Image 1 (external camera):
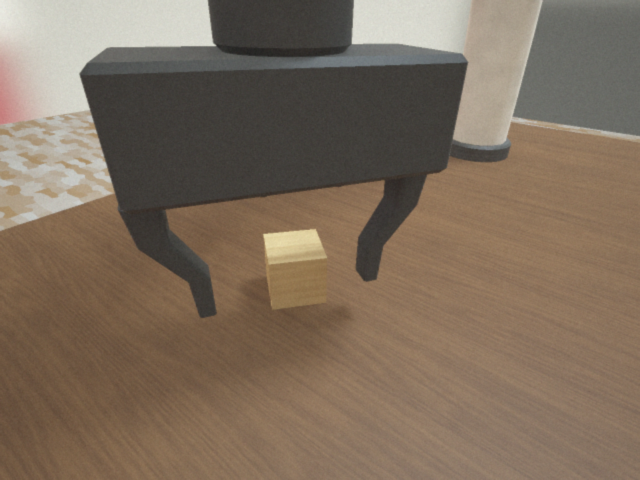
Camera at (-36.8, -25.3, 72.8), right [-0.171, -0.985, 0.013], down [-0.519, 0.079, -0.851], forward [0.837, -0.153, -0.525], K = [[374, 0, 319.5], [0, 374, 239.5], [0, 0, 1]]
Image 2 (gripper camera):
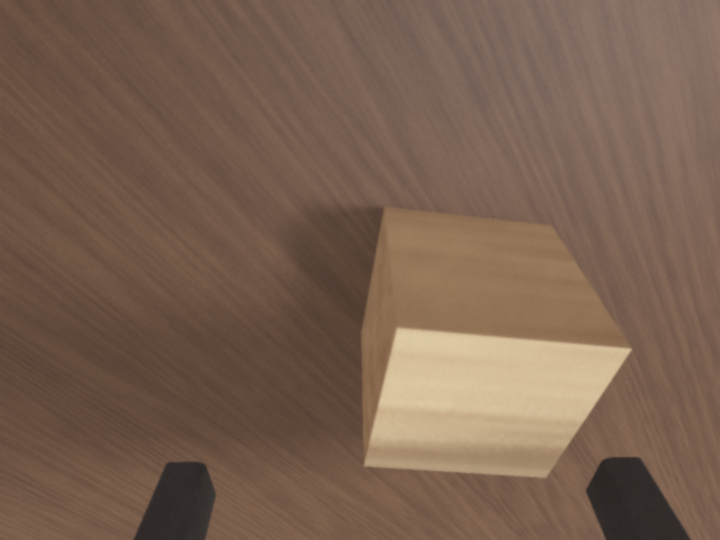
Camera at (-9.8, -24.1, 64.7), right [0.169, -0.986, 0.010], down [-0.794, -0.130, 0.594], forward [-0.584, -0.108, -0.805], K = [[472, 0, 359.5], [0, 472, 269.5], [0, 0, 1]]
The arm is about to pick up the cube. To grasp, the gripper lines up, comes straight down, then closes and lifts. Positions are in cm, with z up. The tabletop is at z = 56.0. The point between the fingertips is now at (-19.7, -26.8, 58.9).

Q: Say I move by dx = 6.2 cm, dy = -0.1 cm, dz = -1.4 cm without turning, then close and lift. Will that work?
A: No.

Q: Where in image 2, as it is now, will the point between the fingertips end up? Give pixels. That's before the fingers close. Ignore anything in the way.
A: (478, 214)

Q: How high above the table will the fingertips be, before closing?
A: 1.5 cm
